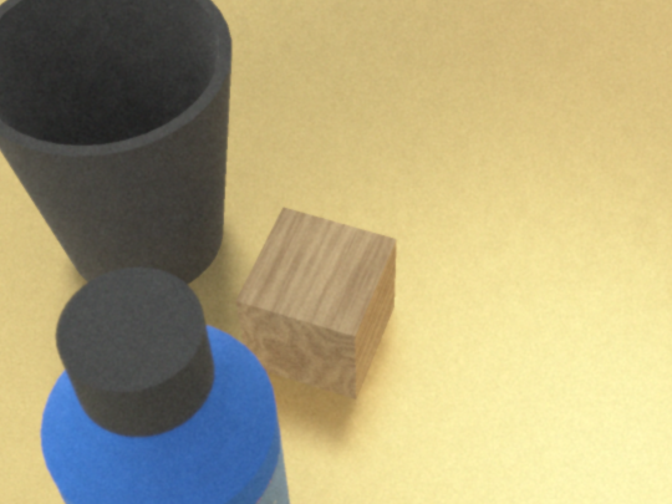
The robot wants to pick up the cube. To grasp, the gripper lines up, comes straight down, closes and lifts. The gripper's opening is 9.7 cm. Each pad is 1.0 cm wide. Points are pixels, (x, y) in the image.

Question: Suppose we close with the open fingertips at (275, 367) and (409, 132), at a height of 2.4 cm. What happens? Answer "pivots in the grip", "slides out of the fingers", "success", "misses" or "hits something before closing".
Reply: success
